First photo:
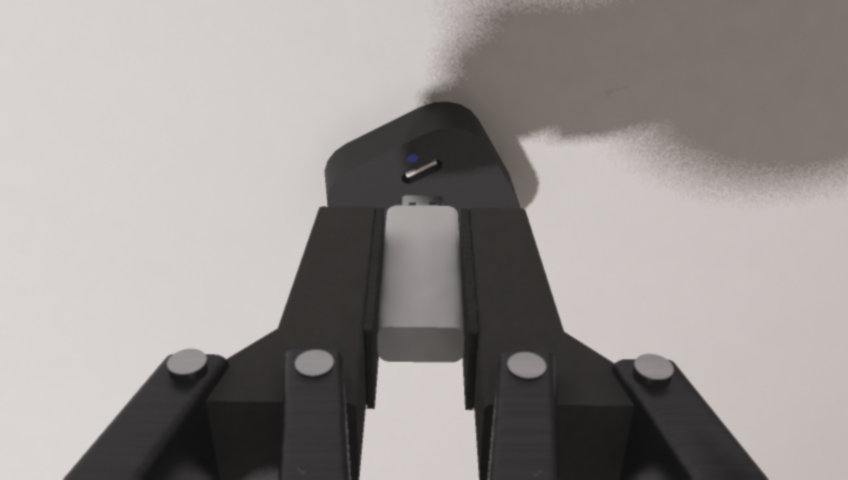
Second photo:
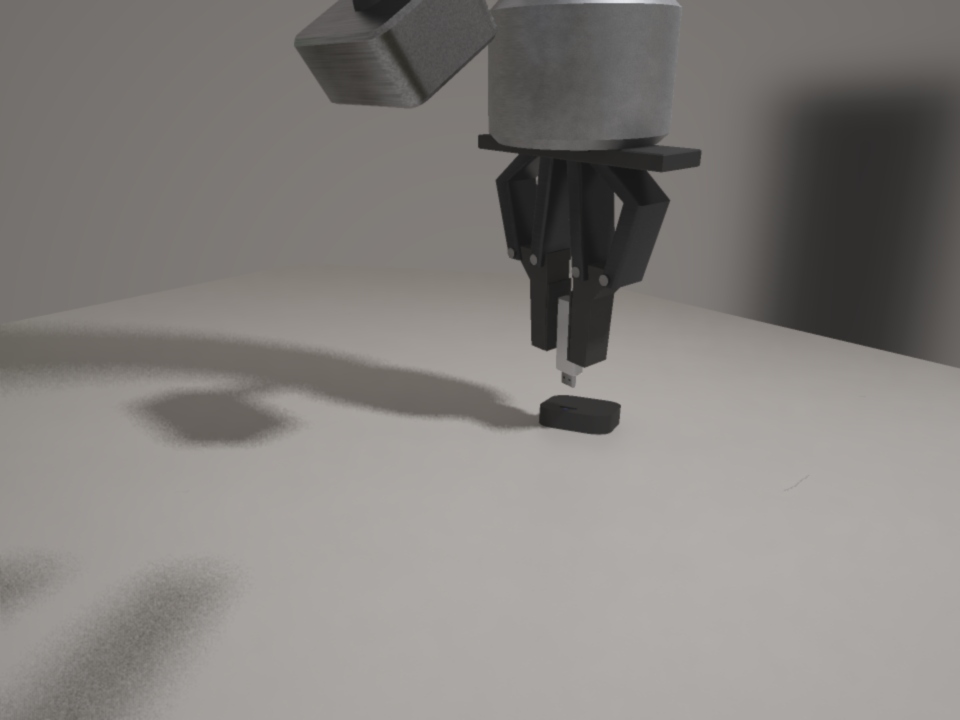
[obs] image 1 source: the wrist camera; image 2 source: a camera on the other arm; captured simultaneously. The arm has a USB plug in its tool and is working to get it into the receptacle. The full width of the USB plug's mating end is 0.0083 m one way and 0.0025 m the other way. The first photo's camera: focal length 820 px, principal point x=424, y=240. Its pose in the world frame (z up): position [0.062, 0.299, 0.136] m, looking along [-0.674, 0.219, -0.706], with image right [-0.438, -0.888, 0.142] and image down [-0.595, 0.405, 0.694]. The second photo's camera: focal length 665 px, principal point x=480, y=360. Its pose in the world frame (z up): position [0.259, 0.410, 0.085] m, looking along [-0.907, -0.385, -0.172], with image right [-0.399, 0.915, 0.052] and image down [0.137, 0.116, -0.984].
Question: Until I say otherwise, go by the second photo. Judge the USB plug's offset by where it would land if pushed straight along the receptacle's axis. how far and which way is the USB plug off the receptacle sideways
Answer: 0.8 mm left
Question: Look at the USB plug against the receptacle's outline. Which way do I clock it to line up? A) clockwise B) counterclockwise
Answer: B
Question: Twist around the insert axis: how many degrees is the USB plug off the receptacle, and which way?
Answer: 27.7°, clockwise
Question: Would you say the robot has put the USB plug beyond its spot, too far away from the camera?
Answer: No
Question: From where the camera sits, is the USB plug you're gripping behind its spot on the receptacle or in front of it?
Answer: In front
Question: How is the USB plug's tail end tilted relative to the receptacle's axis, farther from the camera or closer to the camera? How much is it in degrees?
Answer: closer, 14.3°
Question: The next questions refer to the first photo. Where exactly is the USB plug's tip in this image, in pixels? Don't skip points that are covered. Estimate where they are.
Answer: x=422, y=200
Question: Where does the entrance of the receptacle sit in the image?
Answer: x=422, y=171
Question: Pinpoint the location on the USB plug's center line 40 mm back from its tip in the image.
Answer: x=420, y=339
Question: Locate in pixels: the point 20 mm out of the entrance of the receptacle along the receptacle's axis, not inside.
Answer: x=437, y=241
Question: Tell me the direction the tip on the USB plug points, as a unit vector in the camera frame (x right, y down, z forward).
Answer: [0.00, -0.54, 0.84]
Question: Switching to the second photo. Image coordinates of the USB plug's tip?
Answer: x=568, y=384
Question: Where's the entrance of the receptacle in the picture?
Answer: x=568, y=407
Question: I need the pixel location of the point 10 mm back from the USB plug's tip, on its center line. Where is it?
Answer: x=569, y=364
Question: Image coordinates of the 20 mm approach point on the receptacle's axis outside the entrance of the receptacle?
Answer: x=571, y=366
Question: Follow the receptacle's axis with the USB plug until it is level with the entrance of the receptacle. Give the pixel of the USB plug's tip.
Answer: x=566, y=409
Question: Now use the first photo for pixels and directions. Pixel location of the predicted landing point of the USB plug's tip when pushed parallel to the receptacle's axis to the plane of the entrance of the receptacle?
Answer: x=413, y=160
